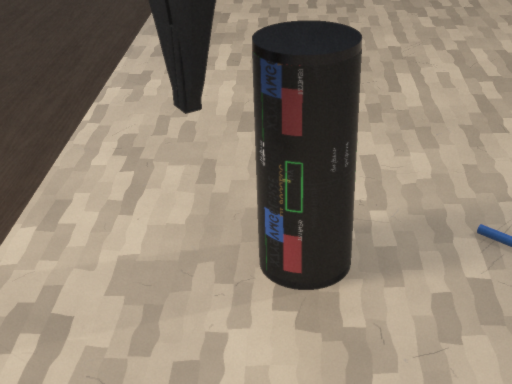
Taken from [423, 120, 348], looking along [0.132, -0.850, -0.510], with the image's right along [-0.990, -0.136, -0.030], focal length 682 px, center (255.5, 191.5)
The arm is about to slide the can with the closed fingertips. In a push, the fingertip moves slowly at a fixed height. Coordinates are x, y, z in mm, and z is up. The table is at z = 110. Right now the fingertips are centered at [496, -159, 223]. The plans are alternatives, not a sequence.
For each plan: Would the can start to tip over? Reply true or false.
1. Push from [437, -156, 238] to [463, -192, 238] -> true
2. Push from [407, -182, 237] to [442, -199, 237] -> true
